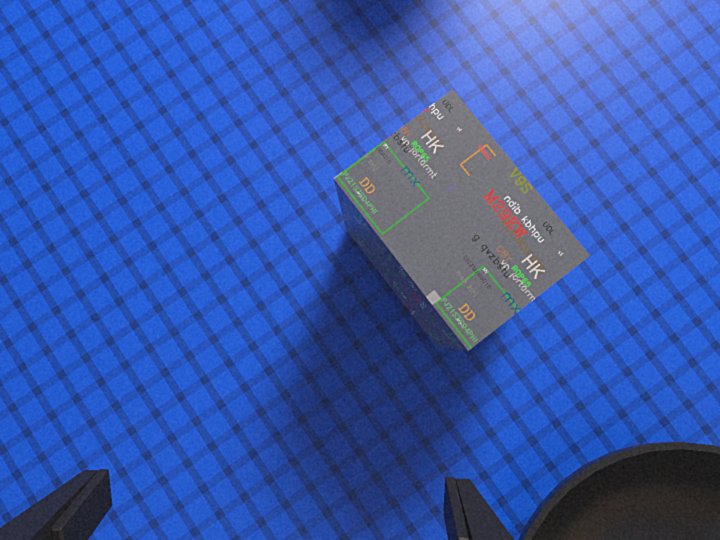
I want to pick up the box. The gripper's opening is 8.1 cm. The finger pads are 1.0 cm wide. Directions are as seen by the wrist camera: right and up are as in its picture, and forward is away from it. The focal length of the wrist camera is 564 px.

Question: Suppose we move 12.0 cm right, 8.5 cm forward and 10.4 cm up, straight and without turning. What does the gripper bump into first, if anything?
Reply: The box

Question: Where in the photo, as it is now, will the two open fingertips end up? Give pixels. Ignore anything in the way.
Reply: [511, 141] and [719, 143]

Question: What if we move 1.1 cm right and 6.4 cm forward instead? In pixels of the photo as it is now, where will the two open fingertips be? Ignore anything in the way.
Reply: [221, 418] and [448, 423]

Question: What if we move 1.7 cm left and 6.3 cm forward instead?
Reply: [141, 419] and [369, 423]

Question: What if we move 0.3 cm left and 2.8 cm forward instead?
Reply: [142, 450] and [419, 456]

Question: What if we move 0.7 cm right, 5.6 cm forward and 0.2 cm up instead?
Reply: [204, 417] and [441, 422]

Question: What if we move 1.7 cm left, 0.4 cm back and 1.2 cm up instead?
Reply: [33, 445] and [375, 452]

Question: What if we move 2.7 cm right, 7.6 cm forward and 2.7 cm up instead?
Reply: [270, 339] and [485, 343]
